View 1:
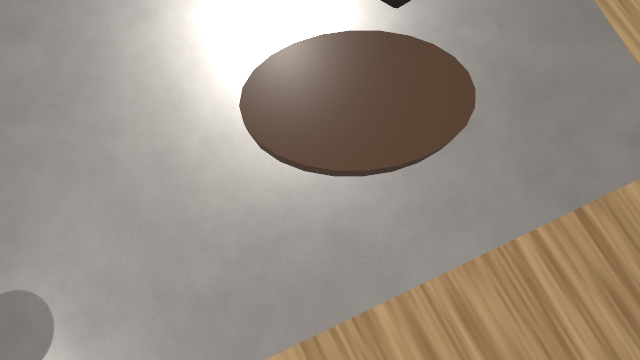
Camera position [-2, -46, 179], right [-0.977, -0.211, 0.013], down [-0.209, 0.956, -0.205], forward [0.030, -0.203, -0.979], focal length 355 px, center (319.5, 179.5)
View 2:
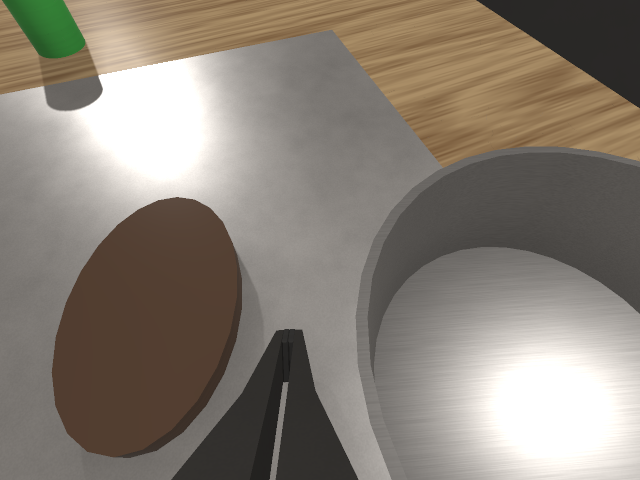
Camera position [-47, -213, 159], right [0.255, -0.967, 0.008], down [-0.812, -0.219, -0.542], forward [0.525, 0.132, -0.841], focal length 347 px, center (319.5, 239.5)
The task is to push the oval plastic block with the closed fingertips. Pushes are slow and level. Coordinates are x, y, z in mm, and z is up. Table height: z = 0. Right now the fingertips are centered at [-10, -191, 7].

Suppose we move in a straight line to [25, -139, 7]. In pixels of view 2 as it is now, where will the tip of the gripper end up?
[211, 254]

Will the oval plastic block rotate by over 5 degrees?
Yes
